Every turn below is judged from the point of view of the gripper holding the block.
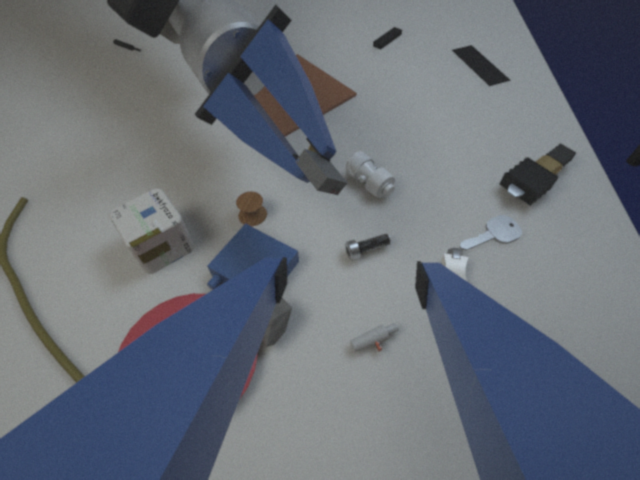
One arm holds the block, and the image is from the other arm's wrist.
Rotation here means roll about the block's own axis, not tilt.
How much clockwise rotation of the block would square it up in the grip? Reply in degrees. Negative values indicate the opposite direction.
-9
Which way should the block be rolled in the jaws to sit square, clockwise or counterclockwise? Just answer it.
Counterclockwise
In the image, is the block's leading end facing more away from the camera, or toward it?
Toward
